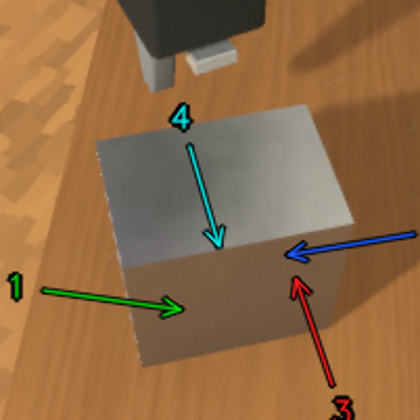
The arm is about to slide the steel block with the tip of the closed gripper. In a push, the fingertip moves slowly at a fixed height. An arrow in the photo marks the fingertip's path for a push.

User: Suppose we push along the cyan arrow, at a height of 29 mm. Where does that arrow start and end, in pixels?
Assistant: From (189, 145) to (219, 245)

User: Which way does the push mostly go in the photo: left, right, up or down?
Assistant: down

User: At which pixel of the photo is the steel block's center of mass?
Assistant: (220, 241)

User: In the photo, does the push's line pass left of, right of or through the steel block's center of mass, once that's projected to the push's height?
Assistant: Through it

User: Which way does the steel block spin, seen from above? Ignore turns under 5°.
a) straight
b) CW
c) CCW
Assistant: a
